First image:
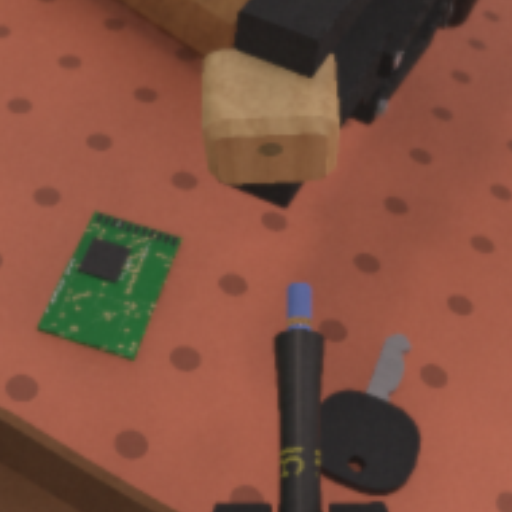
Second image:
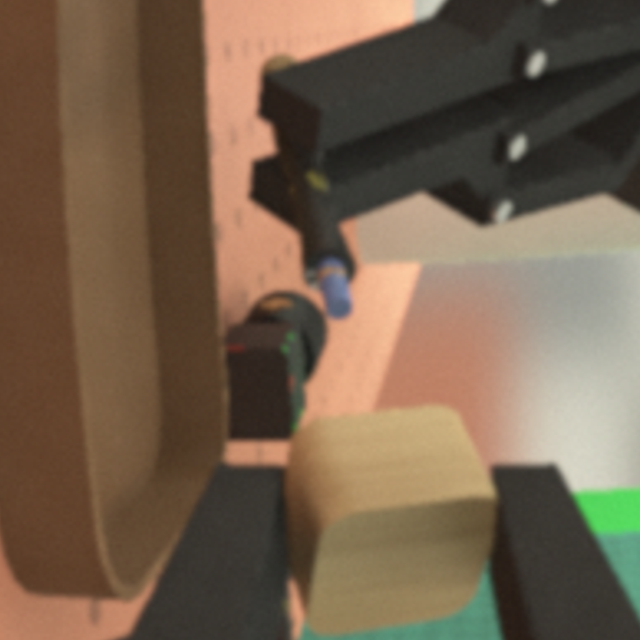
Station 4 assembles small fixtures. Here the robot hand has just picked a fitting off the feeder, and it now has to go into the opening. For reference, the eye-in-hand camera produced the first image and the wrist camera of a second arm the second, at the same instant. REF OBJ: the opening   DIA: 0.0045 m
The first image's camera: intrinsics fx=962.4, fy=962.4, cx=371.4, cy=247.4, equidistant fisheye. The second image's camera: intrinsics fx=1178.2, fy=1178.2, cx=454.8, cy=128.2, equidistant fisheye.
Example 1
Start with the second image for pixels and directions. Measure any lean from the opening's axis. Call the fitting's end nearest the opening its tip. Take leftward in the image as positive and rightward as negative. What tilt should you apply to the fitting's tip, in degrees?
-5°

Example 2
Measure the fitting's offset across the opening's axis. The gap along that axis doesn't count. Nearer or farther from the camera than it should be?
nearer

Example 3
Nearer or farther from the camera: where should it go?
farther

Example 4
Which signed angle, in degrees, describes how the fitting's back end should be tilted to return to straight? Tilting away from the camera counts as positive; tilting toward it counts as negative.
-5°

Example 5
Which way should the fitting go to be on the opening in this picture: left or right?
left
